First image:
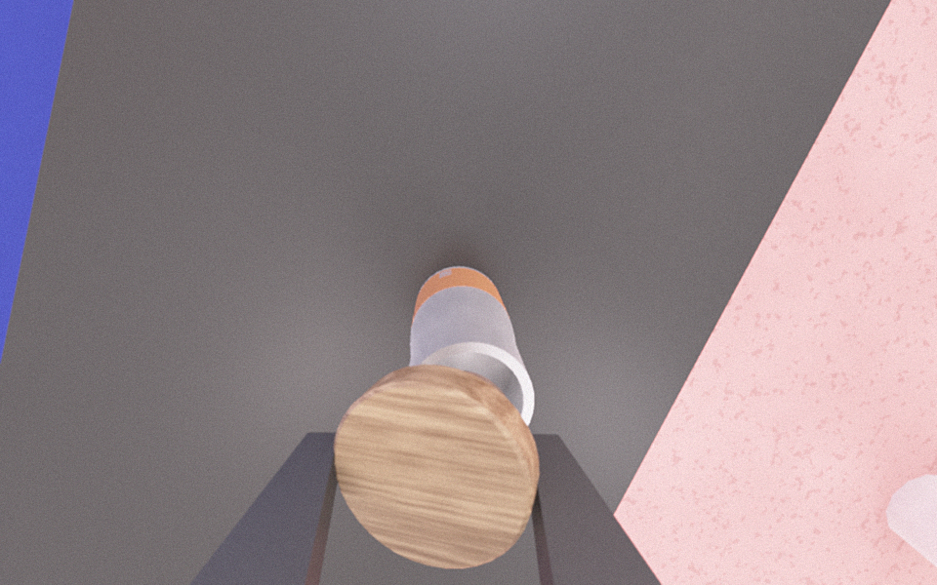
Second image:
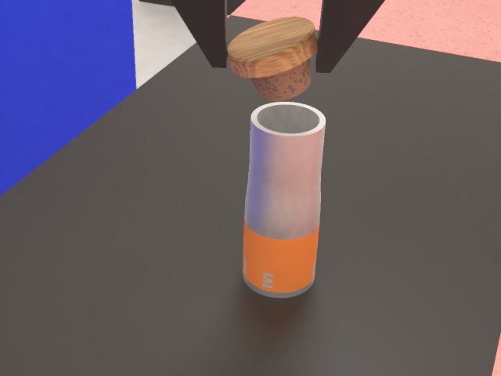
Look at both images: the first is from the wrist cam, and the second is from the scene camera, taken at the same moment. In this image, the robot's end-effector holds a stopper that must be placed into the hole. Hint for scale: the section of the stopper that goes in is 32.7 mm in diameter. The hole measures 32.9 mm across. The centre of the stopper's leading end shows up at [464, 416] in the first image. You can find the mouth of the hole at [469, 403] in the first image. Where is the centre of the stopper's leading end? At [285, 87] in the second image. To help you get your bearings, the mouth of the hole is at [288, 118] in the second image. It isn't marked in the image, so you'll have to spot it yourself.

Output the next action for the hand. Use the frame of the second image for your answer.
Tilt the stopper's rear end 19 deg to the right, pivoting on its leading end. Move the stopper 2.4 mm to the right and 4.0 mm toward the viewer. Then push it straight in.
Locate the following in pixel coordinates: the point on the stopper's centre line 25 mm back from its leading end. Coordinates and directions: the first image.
[432, 470]
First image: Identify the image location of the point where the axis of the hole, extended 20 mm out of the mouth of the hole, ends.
[473, 438]
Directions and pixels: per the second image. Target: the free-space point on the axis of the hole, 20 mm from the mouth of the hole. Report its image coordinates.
[290, 83]
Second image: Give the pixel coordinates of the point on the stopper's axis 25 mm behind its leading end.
[271, 44]
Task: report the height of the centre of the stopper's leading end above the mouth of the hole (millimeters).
15.4 mm
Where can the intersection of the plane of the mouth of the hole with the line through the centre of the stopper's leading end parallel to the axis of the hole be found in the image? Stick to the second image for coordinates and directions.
[283, 114]
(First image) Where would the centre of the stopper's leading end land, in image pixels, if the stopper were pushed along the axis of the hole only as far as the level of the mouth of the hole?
[462, 391]
